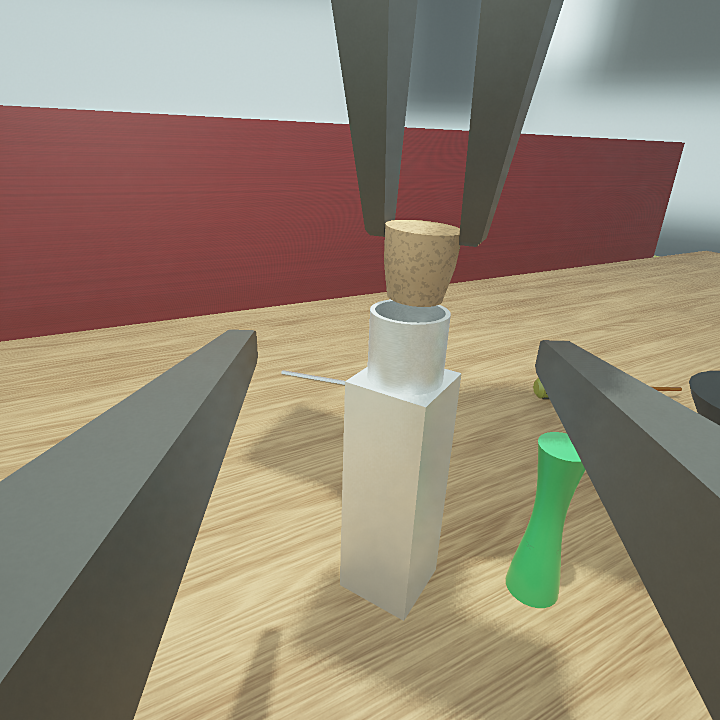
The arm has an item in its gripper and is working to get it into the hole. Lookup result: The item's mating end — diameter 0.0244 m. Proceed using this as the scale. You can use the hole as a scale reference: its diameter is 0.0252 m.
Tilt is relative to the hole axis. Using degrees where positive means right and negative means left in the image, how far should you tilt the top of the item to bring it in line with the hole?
-2.9°
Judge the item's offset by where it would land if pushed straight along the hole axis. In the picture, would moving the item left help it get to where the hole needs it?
Yes
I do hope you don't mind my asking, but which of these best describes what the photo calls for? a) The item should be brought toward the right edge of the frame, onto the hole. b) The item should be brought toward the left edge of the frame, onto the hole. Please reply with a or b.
b
